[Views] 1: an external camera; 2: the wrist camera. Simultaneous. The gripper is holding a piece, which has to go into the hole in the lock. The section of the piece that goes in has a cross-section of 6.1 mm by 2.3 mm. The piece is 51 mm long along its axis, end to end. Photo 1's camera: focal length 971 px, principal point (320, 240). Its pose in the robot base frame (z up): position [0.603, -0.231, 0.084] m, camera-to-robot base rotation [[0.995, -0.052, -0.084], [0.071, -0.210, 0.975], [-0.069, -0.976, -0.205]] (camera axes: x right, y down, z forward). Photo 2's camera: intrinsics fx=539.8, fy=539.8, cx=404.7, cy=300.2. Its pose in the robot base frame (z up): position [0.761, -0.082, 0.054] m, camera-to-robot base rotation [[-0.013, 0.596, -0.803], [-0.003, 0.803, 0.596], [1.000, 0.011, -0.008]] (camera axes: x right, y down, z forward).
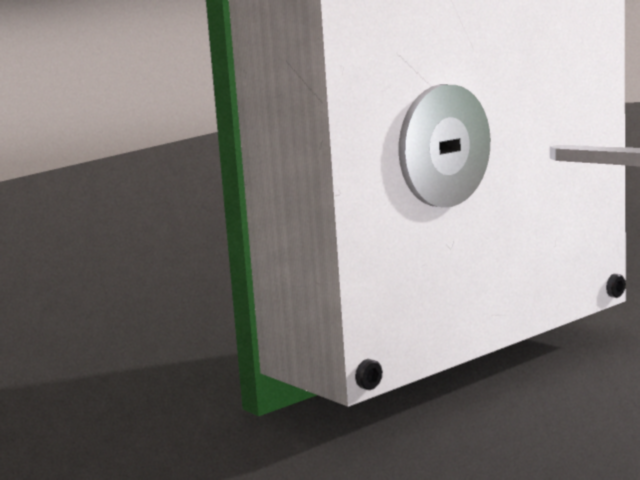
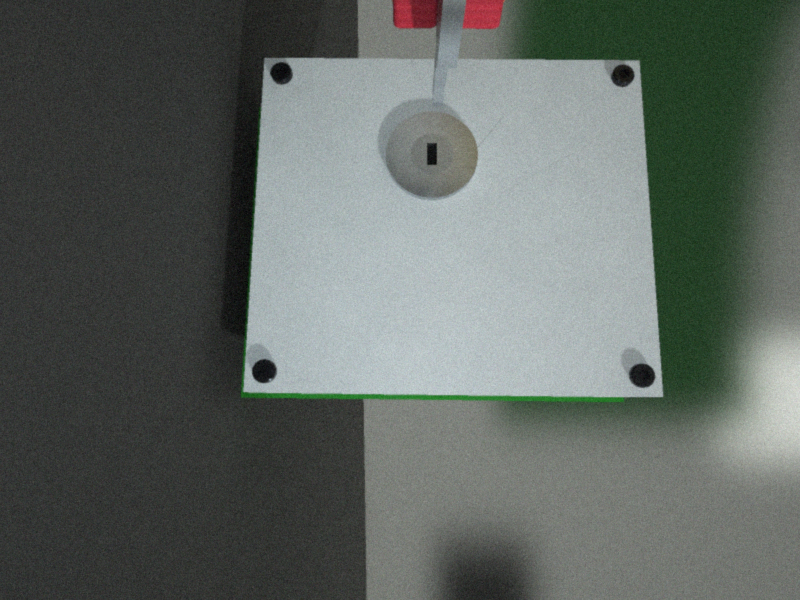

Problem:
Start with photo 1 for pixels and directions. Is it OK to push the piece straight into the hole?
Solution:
Yes. It's lined up and straight, so guide it straight in.
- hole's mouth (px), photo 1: (449, 146)
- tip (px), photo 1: (552, 151)
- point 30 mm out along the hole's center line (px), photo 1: (567, 153)
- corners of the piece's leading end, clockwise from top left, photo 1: (549, 146), (555, 145), (555, 157), (549, 158)
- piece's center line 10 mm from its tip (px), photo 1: (597, 154)
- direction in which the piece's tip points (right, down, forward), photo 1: [-0.63, -0.12, 0.77]
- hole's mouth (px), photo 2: (431, 153)
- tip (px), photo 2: (437, 102)
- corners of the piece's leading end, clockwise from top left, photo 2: (432, 99), (442, 99), (442, 106), (432, 106)
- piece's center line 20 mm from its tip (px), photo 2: (442, 48)
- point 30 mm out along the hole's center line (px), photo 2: (437, 95)
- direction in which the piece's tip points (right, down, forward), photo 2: [0.00, 0.18, 0.98]
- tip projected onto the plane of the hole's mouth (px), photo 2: (432, 153)
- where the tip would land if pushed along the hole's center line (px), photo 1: (449, 146)
